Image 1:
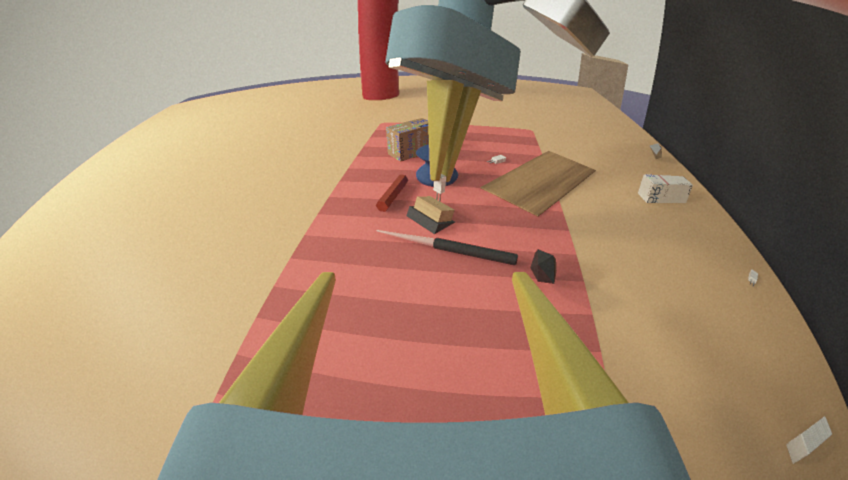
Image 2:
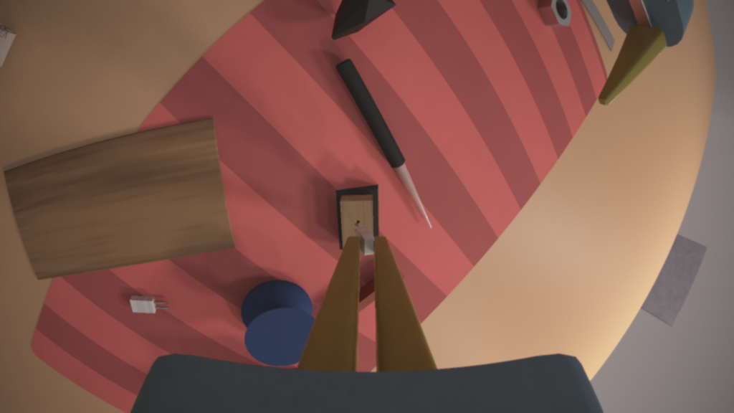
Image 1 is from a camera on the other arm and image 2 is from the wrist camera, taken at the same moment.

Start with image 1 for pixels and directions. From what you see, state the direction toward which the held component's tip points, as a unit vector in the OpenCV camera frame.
[-0.05, 0.81, 0.58]
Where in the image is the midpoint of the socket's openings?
x=436, y=203
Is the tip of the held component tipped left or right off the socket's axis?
right
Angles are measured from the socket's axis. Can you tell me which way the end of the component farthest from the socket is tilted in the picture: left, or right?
Left
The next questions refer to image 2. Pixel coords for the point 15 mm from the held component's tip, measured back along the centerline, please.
x=364, y=239
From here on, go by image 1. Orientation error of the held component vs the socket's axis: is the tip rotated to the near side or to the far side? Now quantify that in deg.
13° to the far side
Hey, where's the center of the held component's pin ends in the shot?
x=438, y=200
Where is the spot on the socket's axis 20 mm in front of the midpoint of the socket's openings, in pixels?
x=443, y=180
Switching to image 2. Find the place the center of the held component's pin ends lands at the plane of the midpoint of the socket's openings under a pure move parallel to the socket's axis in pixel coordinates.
x=356, y=225
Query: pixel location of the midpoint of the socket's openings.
x=358, y=225
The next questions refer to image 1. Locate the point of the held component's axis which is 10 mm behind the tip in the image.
x=439, y=189
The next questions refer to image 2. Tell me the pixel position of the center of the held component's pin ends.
x=355, y=227
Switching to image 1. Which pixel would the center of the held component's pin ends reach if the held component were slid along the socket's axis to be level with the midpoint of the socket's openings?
x=437, y=203
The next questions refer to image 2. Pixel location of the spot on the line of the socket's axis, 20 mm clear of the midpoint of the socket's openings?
x=356, y=242
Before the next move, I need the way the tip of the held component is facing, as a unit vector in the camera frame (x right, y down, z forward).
[-0.28, -0.31, 0.91]
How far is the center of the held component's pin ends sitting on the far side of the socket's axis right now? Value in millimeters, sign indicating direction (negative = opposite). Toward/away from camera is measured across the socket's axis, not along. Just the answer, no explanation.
0.1
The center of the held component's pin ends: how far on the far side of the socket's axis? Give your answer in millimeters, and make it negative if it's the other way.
0.1
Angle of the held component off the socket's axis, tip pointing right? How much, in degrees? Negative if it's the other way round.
-17
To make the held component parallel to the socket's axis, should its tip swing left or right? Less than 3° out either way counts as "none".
right
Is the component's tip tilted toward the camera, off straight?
No.
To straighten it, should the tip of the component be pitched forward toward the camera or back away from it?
The tip should be pitched forward toward the camera.
